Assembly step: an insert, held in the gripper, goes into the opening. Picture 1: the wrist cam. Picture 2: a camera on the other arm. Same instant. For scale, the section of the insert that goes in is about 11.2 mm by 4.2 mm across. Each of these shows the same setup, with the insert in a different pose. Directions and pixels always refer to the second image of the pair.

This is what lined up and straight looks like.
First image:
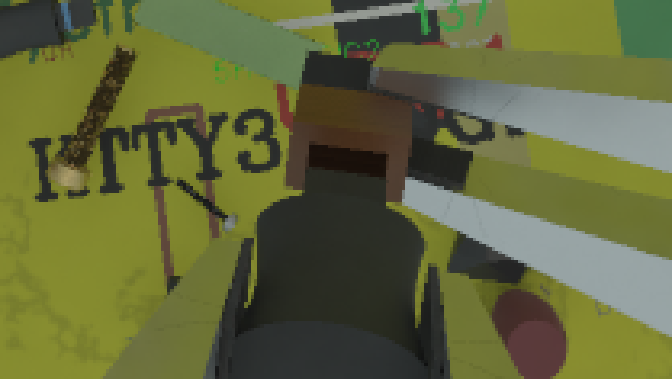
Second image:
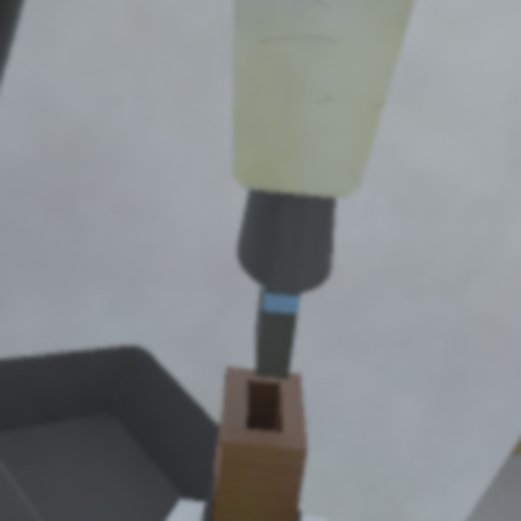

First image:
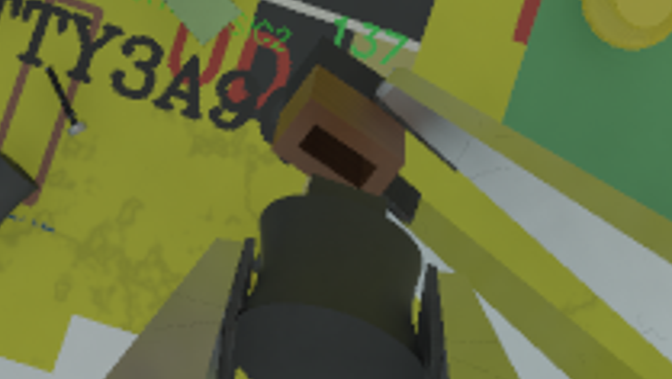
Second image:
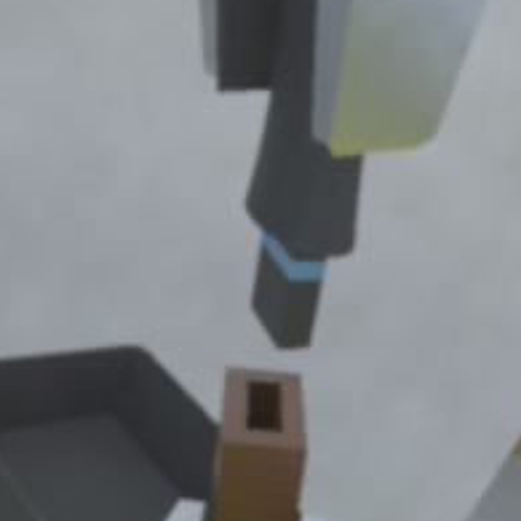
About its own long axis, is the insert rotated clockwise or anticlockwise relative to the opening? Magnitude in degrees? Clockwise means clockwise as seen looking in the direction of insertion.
17 deg anticlockwise
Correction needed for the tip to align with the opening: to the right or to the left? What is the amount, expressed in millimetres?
0.5 mm left
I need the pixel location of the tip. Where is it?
(278, 328)
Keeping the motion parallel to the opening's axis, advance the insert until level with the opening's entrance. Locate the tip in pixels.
(267, 413)
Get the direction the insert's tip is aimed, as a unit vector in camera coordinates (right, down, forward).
[-0.14, 0.93, 0.35]
